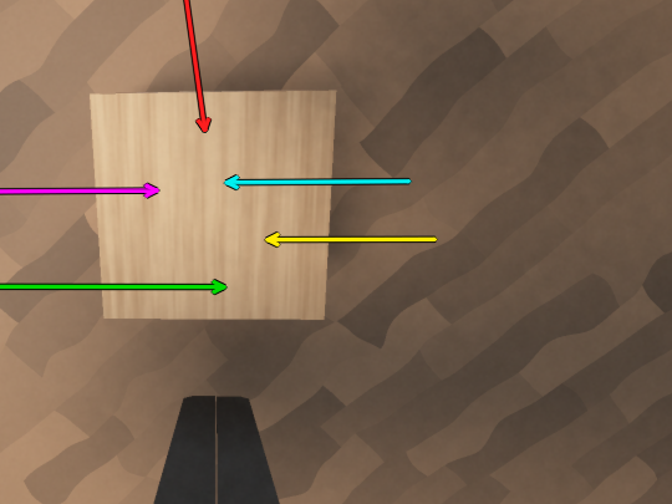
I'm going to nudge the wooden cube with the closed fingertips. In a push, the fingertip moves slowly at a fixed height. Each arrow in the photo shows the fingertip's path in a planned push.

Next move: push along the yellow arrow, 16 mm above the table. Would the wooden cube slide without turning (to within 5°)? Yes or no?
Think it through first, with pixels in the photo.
The push goes from (434, 239) to (267, 239).
In the photo, it goes mostly left.
The center of mass is at (212, 189).
The push's line passes below the center of mass.
Pushing left, below the center of mass, turns it clockwise.
Answer: No
